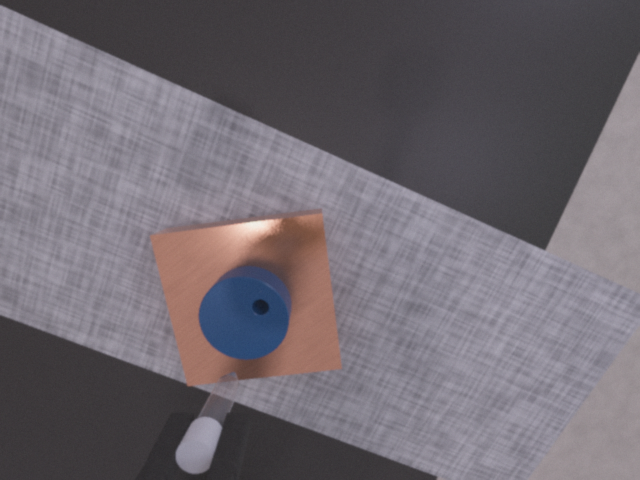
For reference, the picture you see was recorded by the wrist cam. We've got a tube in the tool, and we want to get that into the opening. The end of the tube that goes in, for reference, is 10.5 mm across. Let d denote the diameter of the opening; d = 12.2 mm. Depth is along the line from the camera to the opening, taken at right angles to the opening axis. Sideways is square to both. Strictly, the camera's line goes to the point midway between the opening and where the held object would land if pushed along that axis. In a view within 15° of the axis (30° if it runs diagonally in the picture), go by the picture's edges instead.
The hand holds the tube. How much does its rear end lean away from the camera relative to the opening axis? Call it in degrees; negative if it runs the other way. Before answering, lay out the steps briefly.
Leading end at (233, 374)
50 mm back along its center line: (196, 452)
If it were straight, that would be at (198, 463)
The difference has a component of 8.8 px toward the camera
At about 2.37 px/mm, that's 8.8 / 2.37 = 3.7 mm
Its rear end leans asin(3.7 / 50) = 4° that way, so its leading end points away from the camera
Answer: -4
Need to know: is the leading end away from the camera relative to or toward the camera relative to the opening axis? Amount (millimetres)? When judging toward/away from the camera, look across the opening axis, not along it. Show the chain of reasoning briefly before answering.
Leading end at (233, 374), opening at (260, 307)
Gap along the axis ≈ 80.5 mm
Pushed straight in, it lands at (260, 306)
Its miss has a component of 1.3 px toward the camera
Scale that way ≈ 1.28 px/mm
Offset = 1.3 / 1.28 = 1.0 mm
Answer: toward, 1.0 mm
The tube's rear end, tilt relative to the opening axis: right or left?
left
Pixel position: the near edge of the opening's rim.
(263, 300)
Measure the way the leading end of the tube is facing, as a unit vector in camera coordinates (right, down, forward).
[0.01, -0.15, 0.99]
